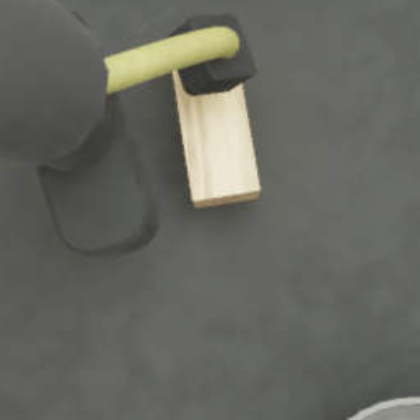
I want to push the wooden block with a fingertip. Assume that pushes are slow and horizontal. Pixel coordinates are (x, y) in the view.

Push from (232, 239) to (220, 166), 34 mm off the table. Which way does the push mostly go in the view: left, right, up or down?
up

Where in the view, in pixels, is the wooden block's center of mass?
(213, 120)

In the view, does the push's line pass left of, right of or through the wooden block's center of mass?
Through it

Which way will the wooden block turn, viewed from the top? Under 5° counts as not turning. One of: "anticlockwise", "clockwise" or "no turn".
no turn
